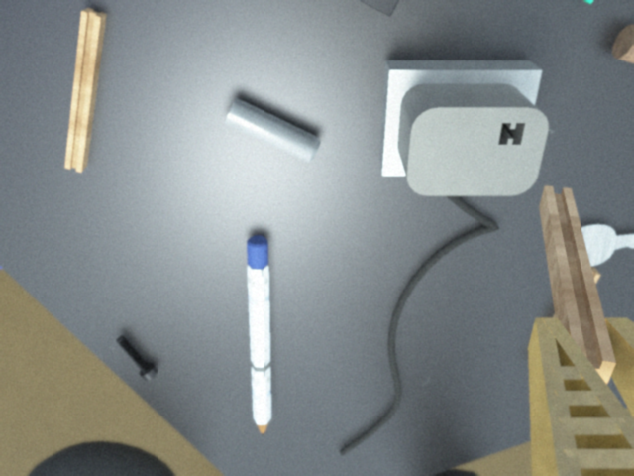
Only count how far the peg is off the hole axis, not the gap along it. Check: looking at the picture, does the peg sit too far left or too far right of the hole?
Too far left

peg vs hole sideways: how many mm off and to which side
0.9 mm, left

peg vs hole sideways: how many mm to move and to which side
0.9 mm, right

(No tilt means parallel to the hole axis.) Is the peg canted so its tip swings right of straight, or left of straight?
Right

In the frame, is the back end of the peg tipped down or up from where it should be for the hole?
down

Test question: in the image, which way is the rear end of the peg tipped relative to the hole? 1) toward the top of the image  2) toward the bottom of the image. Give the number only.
2

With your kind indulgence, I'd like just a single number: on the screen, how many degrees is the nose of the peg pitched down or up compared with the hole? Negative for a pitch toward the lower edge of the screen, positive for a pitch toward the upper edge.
+2°

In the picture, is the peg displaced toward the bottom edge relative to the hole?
Yes

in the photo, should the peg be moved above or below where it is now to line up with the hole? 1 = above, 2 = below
1
